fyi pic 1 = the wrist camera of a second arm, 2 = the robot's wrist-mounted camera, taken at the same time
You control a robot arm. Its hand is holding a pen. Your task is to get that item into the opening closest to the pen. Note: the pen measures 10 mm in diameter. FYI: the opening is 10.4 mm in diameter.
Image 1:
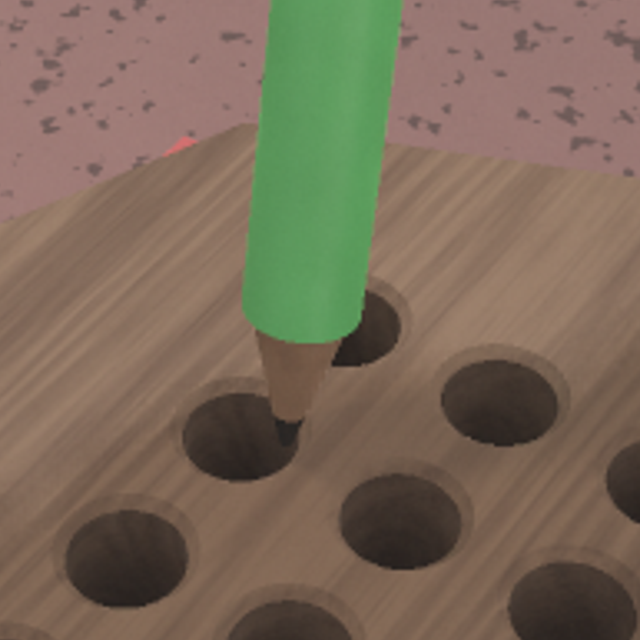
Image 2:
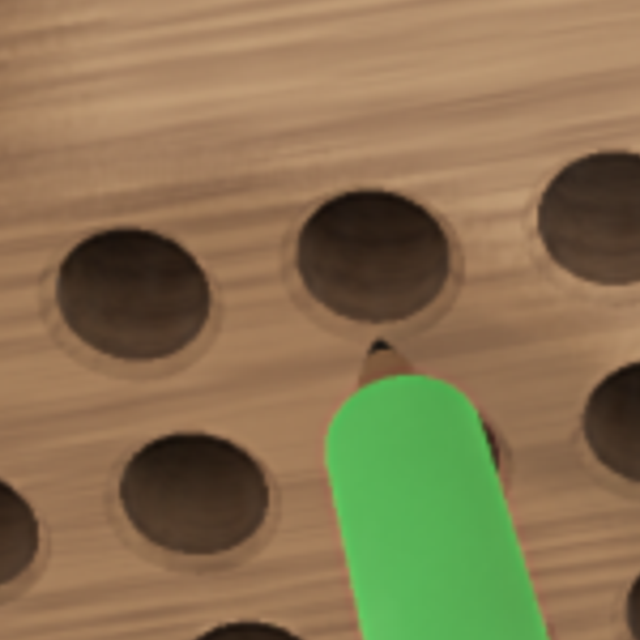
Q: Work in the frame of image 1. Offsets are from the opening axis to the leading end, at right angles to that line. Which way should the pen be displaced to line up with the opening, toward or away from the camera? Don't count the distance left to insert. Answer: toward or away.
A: away
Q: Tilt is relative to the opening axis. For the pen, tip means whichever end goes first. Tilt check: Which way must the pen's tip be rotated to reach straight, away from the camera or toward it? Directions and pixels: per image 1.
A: The tip must be rotated 11° away from the camera.
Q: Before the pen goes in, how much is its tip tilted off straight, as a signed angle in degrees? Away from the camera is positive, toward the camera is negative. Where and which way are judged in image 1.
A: -11°
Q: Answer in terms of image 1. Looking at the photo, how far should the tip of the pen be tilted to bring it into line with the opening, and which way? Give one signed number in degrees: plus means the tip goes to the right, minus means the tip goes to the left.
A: 5°
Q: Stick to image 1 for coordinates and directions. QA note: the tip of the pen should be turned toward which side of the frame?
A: Right
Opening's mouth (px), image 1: (241, 428)
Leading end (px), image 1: (285, 443)
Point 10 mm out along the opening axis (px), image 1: (239, 348)
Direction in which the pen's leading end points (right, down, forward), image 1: [-0.07, 0.84, 0.53]
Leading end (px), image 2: (378, 345)
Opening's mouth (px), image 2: (372, 264)
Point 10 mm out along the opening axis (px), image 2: (360, 342)
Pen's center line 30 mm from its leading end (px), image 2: (438, 576)
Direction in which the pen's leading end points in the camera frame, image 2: [-0.25, -0.42, 0.87]
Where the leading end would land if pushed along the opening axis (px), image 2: (380, 330)
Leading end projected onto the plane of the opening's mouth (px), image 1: (285, 458)
